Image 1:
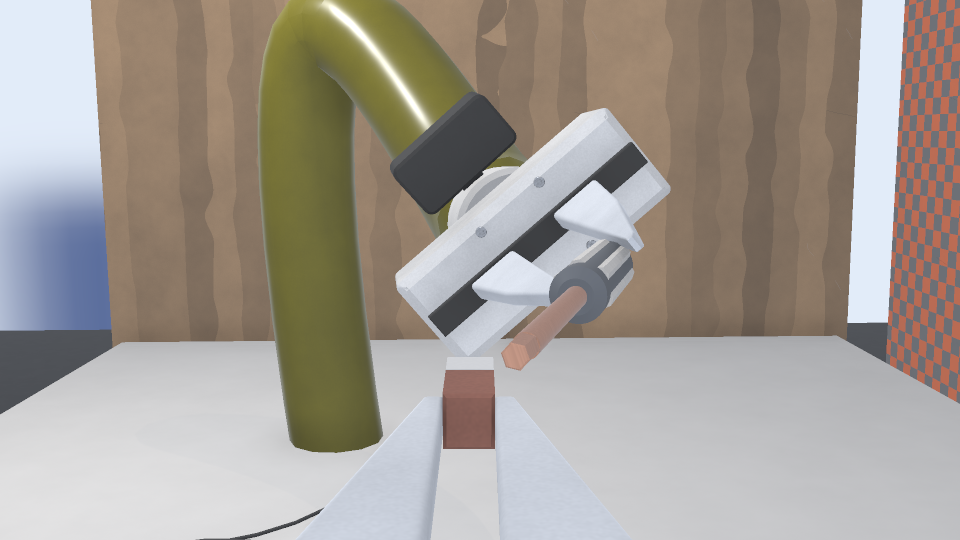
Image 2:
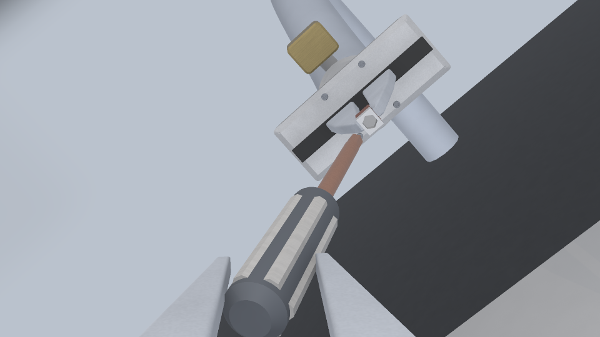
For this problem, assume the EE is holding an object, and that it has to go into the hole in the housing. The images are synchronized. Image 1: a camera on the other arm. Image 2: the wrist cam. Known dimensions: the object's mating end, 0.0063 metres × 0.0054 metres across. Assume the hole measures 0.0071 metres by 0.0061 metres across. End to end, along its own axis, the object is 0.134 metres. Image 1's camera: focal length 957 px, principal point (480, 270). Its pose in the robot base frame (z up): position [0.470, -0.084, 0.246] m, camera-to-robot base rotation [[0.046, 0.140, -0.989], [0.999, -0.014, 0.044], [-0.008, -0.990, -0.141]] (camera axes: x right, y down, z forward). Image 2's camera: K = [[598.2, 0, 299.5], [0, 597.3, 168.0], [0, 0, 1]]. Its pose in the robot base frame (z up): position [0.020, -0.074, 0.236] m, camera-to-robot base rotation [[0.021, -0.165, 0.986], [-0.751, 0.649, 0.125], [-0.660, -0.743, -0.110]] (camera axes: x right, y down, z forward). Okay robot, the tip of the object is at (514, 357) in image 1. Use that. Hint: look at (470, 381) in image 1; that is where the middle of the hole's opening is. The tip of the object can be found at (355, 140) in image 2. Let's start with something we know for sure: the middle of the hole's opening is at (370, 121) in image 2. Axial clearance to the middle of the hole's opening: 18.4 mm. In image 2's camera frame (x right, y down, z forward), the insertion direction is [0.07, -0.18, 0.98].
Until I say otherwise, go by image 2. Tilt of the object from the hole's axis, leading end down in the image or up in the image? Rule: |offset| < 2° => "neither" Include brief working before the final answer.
Leading end at (355, 140)
50 mm back along its center line: (330, 183)
If it were straight, that would be at (359, 158)
The difference has a component of 26.0 px down in the image
At about 2.77 px/mm, that's 26.0 / 2.77 = 9.4 mm
Its tail end leans asin(9.4 / 50) = 11° that way, so its leading end points up in the image
So: Up

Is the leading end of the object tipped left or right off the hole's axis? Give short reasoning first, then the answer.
Leading end at (355, 140)
50 mm back along its center line: (330, 183)
If it were straight, that would be at (359, 158)
The difference has a component of 28.5 px left
At about 2.83 px/mm, that's 28.5 / 2.83 = 10.1 mm
Its tail end leans asin(10.1 / 50) = 12° that way, so its leading end points right
So: Right

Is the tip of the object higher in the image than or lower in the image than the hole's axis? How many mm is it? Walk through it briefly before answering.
Leading end at (355, 140), hole at (370, 121)
Gap along the axis ≈ 18.4 mm
Pushed straight in, it lands at (355, 134)
Its miss has a component of 12.9 px down in the image
Scale that way ≈ 2.16 px/mm
Offset = 12.9 / 2.16 = 6.0 mm
So: Lower, 6.0 mm

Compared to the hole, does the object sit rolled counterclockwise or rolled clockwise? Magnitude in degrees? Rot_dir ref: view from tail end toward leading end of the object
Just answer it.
Clockwise, 20°

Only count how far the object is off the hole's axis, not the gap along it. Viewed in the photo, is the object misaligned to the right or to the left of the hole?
Left

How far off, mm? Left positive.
6.8 mm
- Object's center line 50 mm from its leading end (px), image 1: (561, 310)
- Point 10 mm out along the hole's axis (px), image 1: (470, 367)
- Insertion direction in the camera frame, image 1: [0.00, 0.16, -0.99]
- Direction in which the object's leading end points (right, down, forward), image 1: [-0.27, 0.15, -0.95]
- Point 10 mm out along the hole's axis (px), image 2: (371, 124)
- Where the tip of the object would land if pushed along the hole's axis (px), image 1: (518, 381)

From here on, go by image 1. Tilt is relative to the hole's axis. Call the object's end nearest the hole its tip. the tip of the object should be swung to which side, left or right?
right

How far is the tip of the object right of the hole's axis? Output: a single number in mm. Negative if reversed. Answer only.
9.0
